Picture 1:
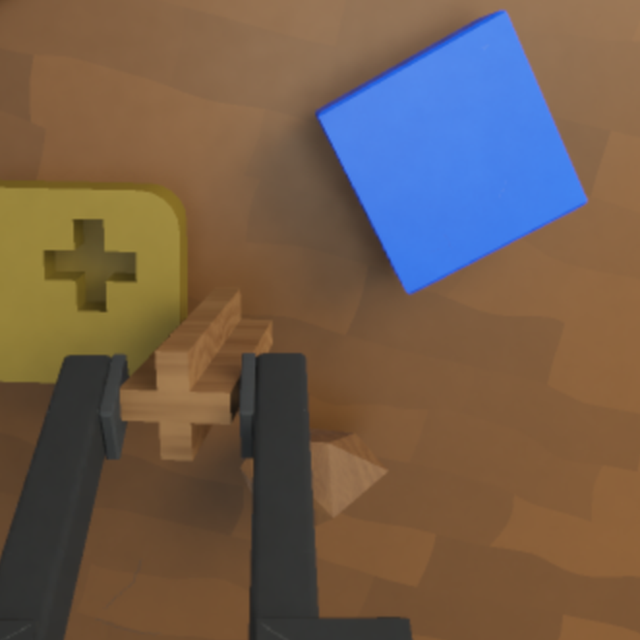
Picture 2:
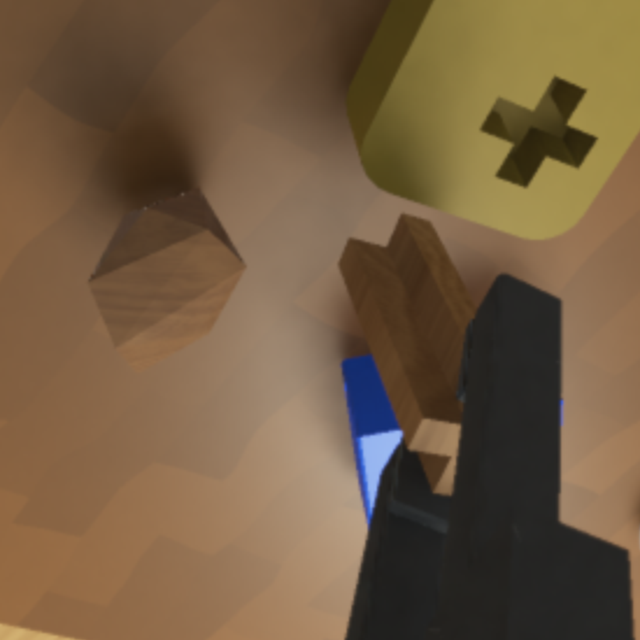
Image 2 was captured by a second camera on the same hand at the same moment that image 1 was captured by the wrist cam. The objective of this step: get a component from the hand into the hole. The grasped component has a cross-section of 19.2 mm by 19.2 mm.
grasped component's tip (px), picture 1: (228, 331)
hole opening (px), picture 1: (90, 266)
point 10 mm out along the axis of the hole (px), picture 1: (80, 275)
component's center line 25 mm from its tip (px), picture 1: (205, 364)
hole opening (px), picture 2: (540, 134)
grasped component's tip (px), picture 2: (395, 264)
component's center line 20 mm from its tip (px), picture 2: (423, 327)
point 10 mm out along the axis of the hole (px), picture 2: (556, 166)
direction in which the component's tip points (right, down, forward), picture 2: [-0.34, -0.60, 0.72]
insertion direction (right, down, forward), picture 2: [-0.28, -0.70, 0.66]
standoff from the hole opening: 3.2 mm
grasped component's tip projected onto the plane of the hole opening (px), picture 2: (391, 253)
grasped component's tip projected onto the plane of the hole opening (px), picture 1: (229, 327)

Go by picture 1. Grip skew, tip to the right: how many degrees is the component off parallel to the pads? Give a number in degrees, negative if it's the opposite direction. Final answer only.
7.6

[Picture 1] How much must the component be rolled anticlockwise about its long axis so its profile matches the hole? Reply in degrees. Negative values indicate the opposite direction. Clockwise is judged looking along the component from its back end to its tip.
-2.0

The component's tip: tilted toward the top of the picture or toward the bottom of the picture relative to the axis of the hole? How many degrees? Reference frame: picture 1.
0.0°

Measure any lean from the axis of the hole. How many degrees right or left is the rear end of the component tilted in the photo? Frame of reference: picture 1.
7.2° left.

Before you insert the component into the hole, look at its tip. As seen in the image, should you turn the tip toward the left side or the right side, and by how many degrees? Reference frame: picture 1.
The left side, 7.2 degrees

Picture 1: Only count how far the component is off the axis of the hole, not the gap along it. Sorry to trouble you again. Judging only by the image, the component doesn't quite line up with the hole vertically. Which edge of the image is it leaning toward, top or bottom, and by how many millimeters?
Bottom, 13.7 mm

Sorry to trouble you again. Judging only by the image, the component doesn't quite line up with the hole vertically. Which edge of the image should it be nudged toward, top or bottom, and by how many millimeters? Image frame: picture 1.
Top, 13.7 mm
